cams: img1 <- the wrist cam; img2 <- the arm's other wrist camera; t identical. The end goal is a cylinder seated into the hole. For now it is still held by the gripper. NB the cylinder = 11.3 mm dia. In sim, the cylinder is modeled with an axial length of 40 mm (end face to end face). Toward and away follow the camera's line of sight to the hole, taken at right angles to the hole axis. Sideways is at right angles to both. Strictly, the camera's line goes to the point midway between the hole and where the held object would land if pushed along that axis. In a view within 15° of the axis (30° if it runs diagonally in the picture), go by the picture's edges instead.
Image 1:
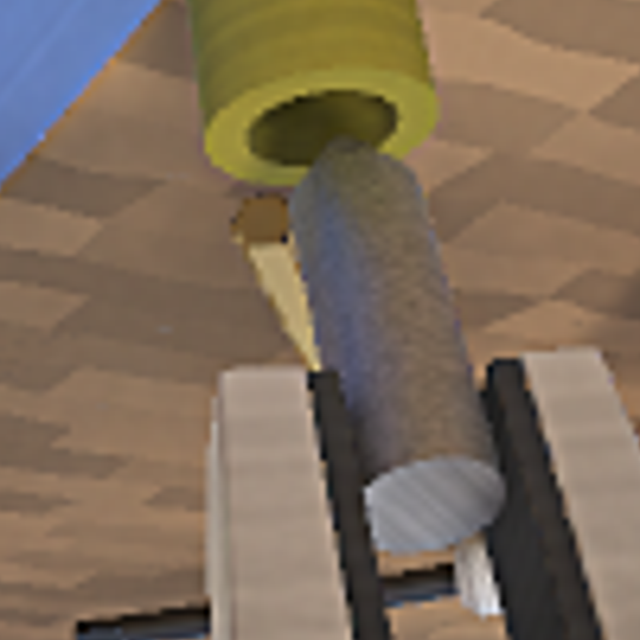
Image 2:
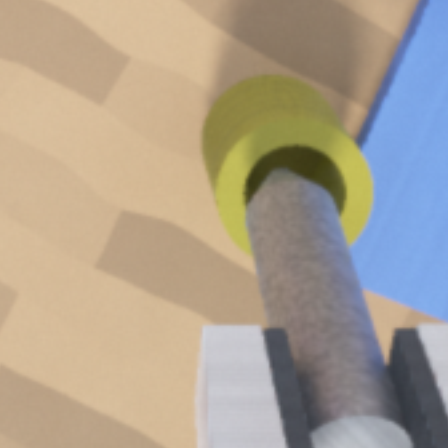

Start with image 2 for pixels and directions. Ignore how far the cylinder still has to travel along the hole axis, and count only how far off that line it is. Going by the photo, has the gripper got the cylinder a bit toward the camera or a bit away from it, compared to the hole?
A bit toward the camera, 3.1 mm.
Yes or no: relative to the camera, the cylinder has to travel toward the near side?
No
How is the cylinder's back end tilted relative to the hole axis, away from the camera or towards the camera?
Away
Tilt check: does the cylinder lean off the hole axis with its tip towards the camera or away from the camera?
Towards
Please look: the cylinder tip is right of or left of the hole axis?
Left
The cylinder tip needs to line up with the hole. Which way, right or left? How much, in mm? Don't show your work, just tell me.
Right, 0.8 mm
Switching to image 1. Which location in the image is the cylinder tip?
[342, 149]
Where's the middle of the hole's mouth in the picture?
[322, 130]
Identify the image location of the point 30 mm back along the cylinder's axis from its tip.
[404, 408]
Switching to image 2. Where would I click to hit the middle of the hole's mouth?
[294, 194]
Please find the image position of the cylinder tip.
[280, 177]
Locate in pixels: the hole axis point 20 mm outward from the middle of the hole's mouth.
[328, 266]
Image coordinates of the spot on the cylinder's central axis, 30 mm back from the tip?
[332, 373]
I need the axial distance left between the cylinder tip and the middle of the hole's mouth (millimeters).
0.7 mm
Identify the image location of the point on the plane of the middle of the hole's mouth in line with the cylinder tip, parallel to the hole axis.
[279, 175]
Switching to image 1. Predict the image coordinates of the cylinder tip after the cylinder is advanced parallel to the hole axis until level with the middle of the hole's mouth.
[341, 142]
